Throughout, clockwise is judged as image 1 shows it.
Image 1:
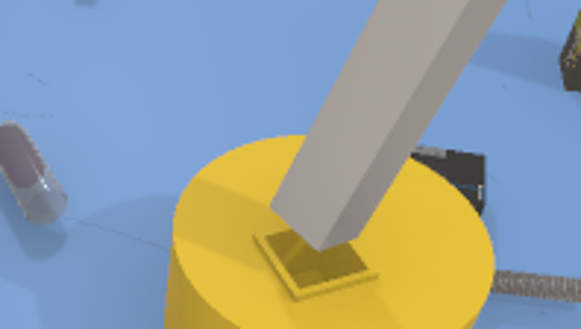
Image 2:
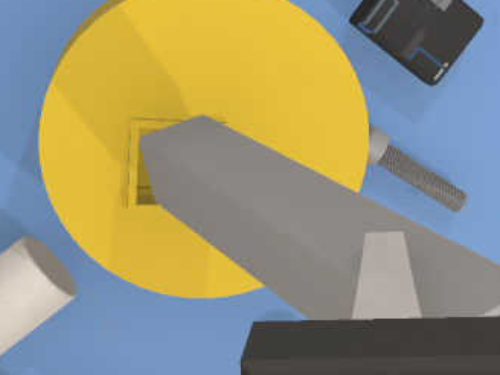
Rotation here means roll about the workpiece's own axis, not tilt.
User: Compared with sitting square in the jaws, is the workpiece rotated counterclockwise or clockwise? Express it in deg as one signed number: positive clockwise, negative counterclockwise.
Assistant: -13

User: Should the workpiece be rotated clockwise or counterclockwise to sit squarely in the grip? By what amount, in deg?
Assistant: Clockwise, 13°
